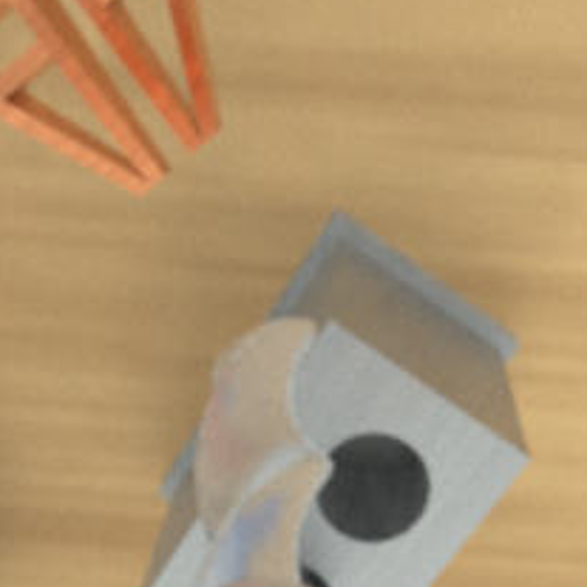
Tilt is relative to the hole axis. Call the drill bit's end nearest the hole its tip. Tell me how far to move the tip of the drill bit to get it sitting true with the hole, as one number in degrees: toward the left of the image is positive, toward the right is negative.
-4°

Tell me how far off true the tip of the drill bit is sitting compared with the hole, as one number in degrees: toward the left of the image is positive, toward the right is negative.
4°

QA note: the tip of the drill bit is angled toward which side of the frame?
Left

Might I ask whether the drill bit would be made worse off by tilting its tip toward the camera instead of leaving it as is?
Yes

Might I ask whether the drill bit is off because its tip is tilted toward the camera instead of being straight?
Yes

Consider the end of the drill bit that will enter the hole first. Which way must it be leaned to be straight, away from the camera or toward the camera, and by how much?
Away from the camera, 6°

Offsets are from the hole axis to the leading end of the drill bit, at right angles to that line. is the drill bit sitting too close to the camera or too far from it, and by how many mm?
too close to the camera, 17 mm

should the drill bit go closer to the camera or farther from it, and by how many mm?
farther from the camera, 17 mm

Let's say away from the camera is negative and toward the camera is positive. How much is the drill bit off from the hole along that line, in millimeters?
+17 mm

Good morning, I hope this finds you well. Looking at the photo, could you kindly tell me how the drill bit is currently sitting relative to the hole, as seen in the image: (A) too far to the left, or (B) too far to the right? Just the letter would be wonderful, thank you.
A

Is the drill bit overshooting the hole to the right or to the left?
left

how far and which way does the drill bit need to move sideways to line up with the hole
13 mm right
